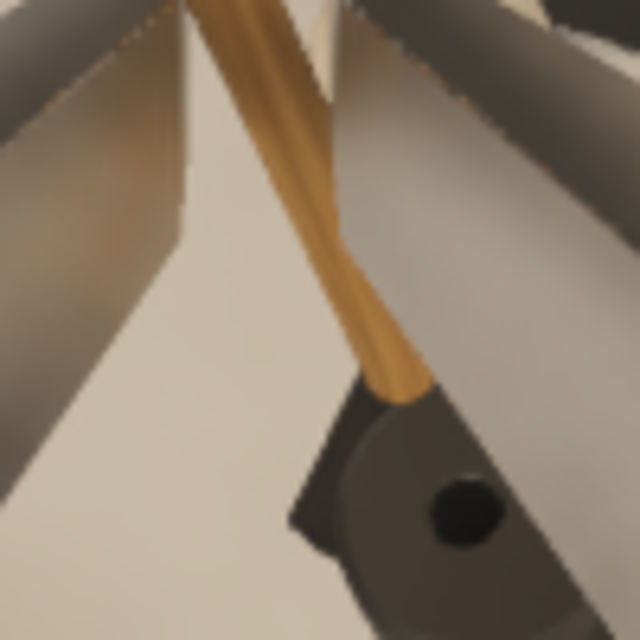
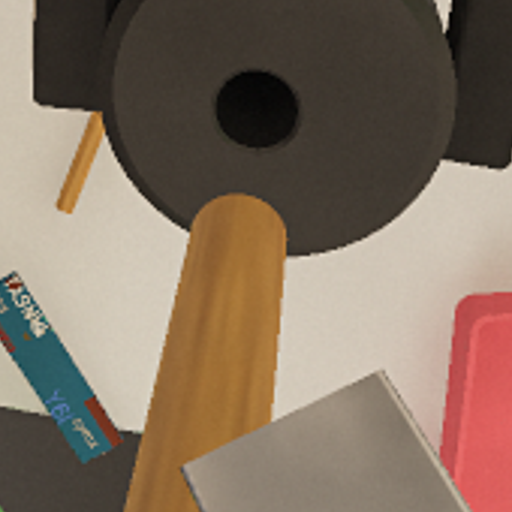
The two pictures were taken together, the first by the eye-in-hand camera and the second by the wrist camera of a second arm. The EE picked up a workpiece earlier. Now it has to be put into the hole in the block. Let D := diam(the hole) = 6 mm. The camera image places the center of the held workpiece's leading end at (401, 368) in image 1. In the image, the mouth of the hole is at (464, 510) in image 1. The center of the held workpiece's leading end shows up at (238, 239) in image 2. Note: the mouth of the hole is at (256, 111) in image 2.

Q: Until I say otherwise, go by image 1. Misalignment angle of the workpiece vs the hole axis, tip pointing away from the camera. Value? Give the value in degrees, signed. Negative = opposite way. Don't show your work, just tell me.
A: 0
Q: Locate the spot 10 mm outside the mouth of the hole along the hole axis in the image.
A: (439, 454)
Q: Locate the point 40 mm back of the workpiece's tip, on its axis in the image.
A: (260, 56)
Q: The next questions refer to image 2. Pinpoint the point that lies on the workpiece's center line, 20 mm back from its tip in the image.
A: (211, 411)
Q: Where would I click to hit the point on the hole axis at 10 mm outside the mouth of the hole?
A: (249, 156)
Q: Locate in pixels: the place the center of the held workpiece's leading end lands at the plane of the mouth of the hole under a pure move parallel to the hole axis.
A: (258, 112)
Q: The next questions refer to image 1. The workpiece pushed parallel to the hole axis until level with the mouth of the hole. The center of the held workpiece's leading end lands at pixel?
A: (466, 512)
